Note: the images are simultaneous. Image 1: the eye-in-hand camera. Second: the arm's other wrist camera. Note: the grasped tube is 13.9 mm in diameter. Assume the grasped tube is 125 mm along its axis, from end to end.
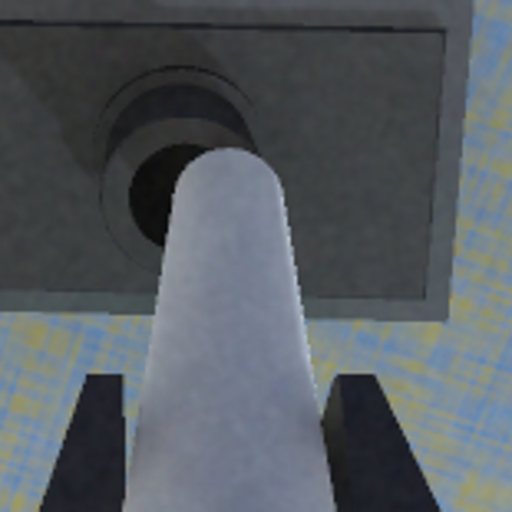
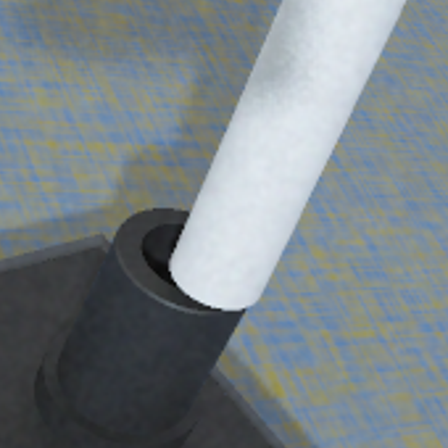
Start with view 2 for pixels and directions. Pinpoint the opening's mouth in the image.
(189, 258)
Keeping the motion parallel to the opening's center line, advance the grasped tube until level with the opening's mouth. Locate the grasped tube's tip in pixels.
(212, 283)
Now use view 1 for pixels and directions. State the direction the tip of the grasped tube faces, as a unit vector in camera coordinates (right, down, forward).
[0.09, -0.26, 0.96]
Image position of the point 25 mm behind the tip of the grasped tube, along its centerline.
(228, 250)
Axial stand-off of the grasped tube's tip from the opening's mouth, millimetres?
2 mm
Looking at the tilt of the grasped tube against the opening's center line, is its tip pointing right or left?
right
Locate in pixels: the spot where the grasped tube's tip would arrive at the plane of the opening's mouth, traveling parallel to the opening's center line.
(227, 198)
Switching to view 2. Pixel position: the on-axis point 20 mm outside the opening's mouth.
(240, 158)
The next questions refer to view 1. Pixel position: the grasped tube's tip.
(228, 201)
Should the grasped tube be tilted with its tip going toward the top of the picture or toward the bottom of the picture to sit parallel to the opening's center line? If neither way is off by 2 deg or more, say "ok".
ok
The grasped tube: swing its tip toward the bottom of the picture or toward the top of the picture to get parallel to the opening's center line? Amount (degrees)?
0 deg
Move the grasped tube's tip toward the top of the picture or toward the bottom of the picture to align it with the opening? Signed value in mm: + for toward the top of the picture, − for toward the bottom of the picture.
0
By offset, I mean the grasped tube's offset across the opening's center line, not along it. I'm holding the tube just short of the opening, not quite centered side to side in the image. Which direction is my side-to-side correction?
Leftward.
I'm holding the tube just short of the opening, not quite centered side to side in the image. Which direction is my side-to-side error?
Rightward.
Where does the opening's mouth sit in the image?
(184, 198)
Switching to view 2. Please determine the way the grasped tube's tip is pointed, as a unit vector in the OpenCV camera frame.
[-0.45, 0.75, 0.49]
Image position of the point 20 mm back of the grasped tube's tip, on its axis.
(265, 170)
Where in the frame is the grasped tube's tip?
(216, 275)
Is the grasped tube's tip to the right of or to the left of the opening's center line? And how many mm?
5 mm right
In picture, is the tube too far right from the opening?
Yes
